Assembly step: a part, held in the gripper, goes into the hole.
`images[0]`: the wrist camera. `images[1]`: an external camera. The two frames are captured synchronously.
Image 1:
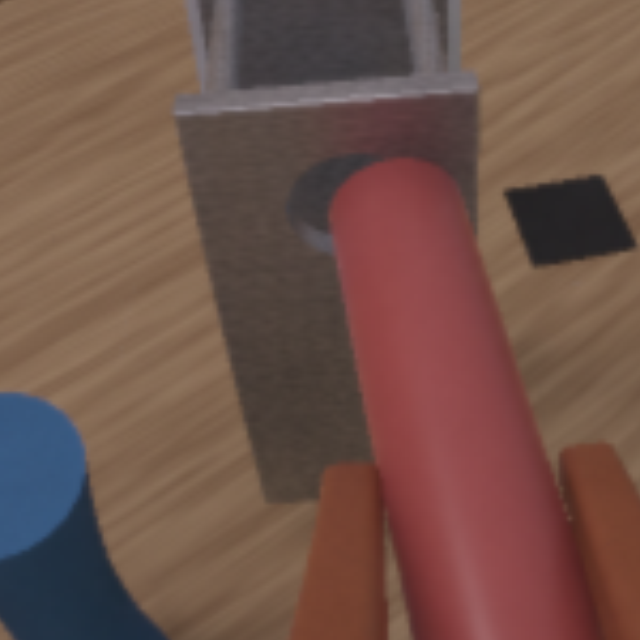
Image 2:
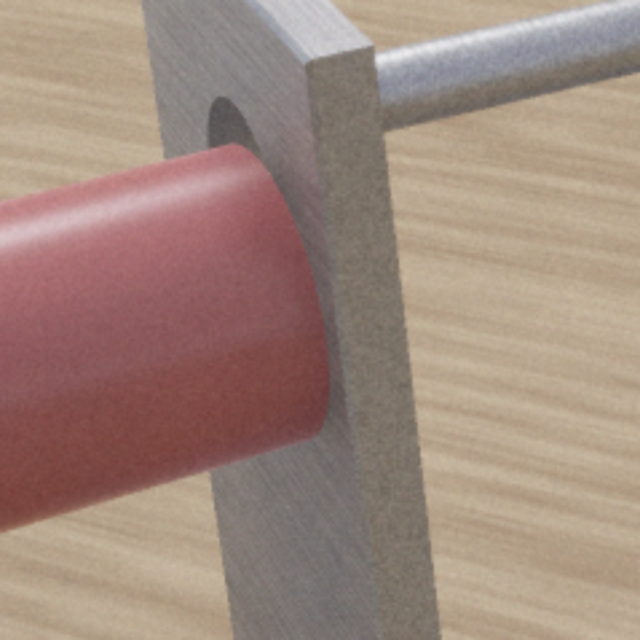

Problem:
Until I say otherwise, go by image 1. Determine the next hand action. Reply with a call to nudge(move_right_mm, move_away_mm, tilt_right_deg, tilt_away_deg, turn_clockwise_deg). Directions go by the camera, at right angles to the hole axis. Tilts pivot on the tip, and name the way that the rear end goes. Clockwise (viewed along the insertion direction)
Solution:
nudge(-5.9, -0.7, -5, 1, 0)
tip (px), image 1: [395, 211]
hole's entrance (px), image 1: [355, 207]
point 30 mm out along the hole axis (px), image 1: [368, 363]
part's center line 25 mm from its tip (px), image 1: [427, 334]
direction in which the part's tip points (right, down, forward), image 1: [-0.19, -0.57, 0.80]
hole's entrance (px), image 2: [254, 246]
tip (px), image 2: [267, 292]
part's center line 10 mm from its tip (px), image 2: [118, 333]
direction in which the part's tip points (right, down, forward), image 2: [0.85, -0.23, 0.48]
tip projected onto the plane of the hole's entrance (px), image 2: [282, 289]
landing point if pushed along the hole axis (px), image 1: [395, 206]
